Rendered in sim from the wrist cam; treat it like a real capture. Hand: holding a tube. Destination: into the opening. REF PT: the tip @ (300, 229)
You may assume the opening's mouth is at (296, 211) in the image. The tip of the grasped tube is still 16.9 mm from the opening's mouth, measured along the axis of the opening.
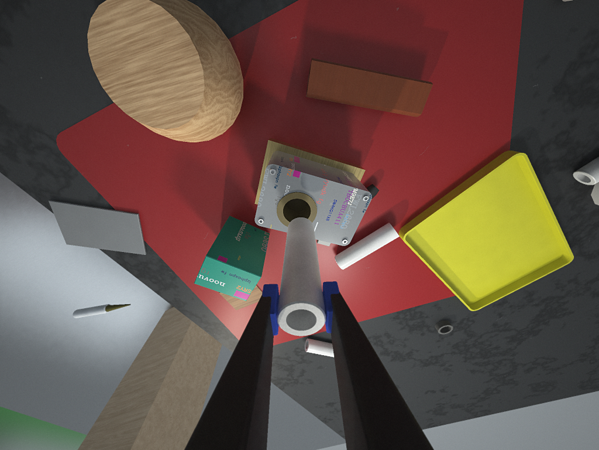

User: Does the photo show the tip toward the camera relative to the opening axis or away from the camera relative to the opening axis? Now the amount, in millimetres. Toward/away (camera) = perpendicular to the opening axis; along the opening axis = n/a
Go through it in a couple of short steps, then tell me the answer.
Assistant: Tip at (300, 229), opening at (296, 211)
Gap along the axis ≈ 16.9 mm
Pushed straight in, it lands at (300, 219)
Its miss has a component of 7.6 px away from the camera
Scale that way ≈ 1.08 px/mm
Offset = 7.6 / 1.08 = 7.0 mm
So: Away, 7.0 mm

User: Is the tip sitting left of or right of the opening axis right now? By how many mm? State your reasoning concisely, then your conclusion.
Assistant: Tip at (300, 229), opening at (296, 211)
Gap along the axis ≈ 16.9 mm
Pushed straight in, it lands at (300, 219)
Its miss has a component of 3.1 px right
Scale that way ≈ 1.21 px/mm
Offset = 3.1 / 1.21 = 2.6 mm
So: Right, 2.6 mm

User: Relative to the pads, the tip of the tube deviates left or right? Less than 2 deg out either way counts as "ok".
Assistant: ok

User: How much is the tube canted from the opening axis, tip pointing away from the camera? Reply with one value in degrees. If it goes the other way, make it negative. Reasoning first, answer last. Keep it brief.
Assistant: If it were straight, the tube would be seen about 31° from end-on
It's seen about 27° from end-on
Its rear end leans 31 - 27 = 4° toward the camera, so its tip points away from the camera
So: 4

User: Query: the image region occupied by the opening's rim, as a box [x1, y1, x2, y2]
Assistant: [283, 198, 310, 223]

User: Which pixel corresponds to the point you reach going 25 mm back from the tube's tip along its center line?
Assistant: (300, 247)

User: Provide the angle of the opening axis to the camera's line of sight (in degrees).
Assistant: 26 deg

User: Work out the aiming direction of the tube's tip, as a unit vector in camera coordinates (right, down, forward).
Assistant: [0.00, -0.43, 0.90]

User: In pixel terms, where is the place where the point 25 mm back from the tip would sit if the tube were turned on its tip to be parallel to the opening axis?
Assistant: (302, 249)
